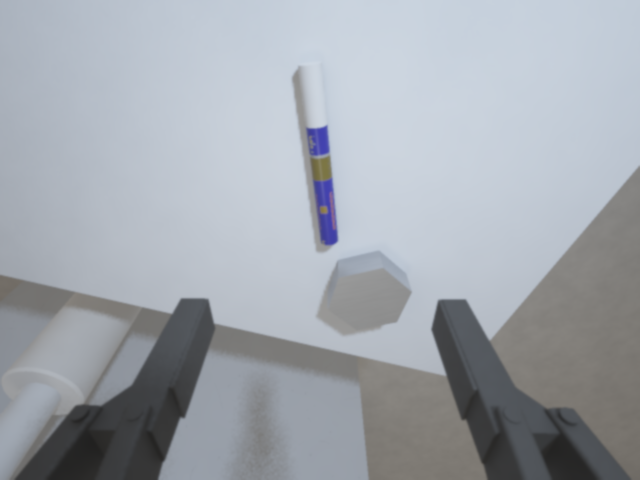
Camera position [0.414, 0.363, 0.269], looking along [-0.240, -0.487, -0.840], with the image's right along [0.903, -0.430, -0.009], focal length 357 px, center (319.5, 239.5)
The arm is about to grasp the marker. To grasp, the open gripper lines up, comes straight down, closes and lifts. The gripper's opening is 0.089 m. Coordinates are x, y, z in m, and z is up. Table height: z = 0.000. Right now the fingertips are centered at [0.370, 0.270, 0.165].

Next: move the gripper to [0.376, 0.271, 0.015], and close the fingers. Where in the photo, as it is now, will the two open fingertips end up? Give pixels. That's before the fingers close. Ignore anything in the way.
[269, 166] and [388, 166]

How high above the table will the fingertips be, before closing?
0.015 m

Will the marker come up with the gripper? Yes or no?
No

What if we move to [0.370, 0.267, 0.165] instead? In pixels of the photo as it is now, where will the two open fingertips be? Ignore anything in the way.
[215, 317] and [435, 318]

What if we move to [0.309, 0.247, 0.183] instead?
[113, 421] and [320, 422]
